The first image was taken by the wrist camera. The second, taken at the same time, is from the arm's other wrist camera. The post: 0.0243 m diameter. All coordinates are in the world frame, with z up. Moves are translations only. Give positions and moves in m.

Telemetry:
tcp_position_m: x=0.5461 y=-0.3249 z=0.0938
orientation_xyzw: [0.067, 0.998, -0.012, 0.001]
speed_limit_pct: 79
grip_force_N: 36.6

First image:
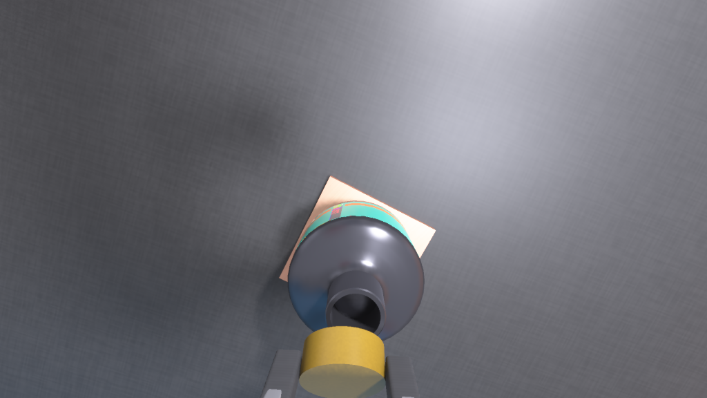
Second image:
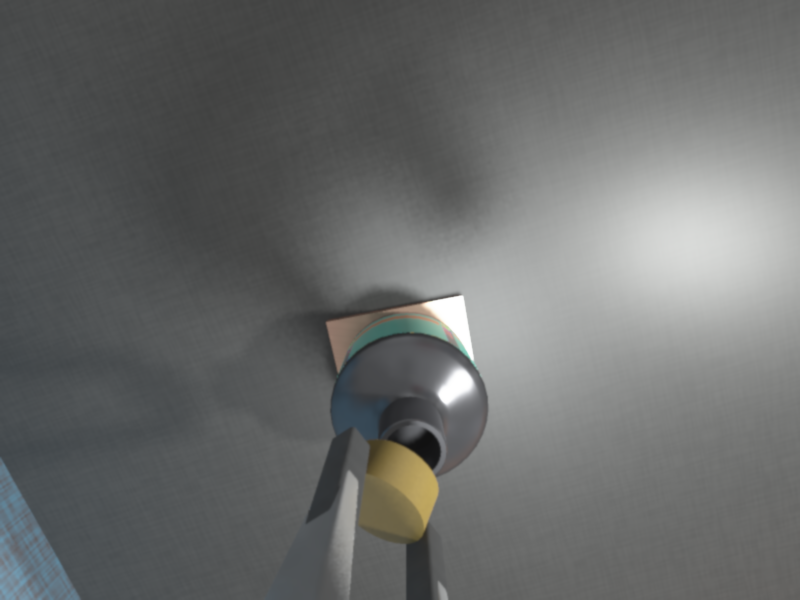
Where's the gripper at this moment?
x=0.5461 y=-0.3249 z=0.0938
